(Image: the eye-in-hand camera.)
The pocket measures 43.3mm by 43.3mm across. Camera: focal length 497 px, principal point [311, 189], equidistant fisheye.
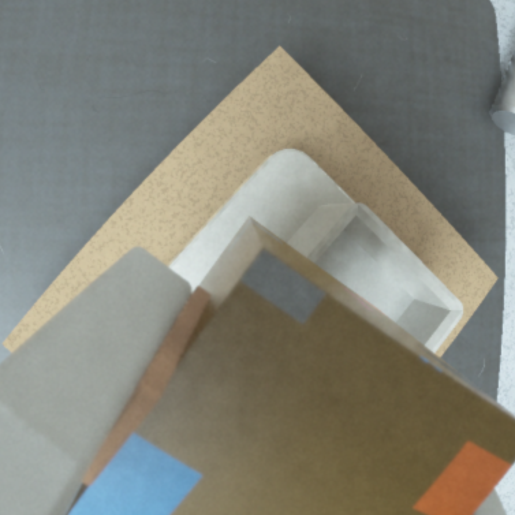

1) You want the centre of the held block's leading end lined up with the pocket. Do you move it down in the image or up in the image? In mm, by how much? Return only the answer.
3.7 mm down

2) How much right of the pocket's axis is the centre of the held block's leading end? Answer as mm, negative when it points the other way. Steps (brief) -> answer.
Tip at [267, 325], pocket at [362, 325]
Gap along the axis ≈ 8.4 mm
Pushed straight in, it lands at [260, 318]
Its miss has a component of 102.6 px left
Scale that way ≈ 3.59 px/mm
Offset = 102.6 / 3.59 = 28.6 mm
Answer: -28.6

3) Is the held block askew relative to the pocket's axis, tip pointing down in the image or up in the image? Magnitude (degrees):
2° up

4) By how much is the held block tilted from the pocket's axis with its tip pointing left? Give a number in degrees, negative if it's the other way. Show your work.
Tip at [267, 325]
50 mm back along its center line: [286, 411]
If it were straight, that would be at [340, 397]
The difference has a component of 53.4 px left
At about 6.56 px/mm, that's 53.4 / 6.56 = 8.1 mm
Its back end leans asin(8.1 / 50) = 9° that way, so its tip points right
Answer: -9

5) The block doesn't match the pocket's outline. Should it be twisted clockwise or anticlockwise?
clockwise
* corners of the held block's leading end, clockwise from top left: [249, 215], [375, 306], [284, 424], [158, 341]
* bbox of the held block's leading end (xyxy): [158, 215, 375, 424]
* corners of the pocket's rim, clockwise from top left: [358, 214], [454, 311], [363, 425], [252, 337]
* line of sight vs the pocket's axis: 27°
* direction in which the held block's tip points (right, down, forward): [-0.14, 0.01, 0.99]
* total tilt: 10°
